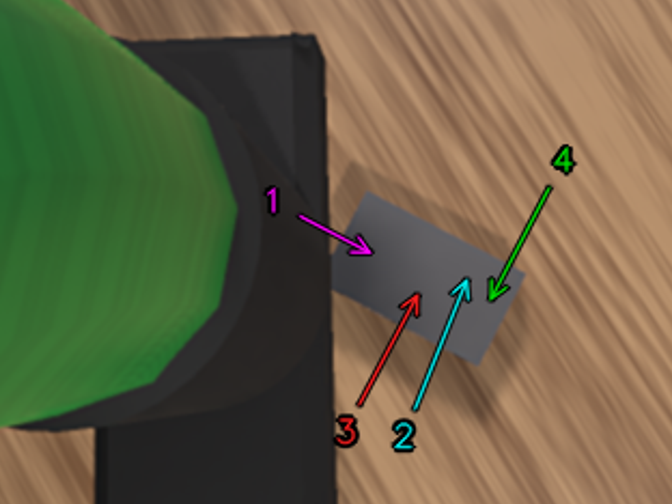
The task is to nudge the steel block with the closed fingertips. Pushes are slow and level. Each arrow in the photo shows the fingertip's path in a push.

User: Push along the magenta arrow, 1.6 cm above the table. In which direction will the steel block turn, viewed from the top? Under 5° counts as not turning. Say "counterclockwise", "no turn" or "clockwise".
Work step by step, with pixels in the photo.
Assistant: The push goes from (299, 216) to (369, 252).
In the photo, it goes mostly right.
The center of mass is at (423, 280).
The push's line passes through the center of mass.
Pushing right, through the center of mass, slides it with almost no turn.
Answer: no turn
